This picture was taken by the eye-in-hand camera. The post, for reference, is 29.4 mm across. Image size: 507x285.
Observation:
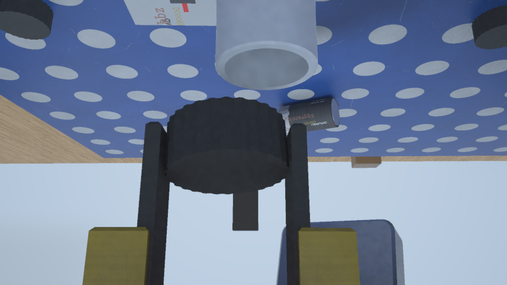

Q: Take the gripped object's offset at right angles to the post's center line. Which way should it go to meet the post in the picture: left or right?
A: Right
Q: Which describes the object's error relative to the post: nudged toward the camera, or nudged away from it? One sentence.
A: It's nudged away from the camera.
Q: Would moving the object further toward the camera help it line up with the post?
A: Yes
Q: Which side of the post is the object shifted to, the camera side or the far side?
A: The far side, 9.4 mm.
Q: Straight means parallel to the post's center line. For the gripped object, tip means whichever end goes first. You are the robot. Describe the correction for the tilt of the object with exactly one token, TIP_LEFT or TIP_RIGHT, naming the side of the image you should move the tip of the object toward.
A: TIP_RIGHT
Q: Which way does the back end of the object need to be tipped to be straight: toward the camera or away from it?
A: The back end needs to be tipped away from the camera.
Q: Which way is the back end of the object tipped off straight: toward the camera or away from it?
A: The back end is tipped toward the camera.
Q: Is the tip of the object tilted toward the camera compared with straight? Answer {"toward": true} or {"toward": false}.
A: {"toward": false}
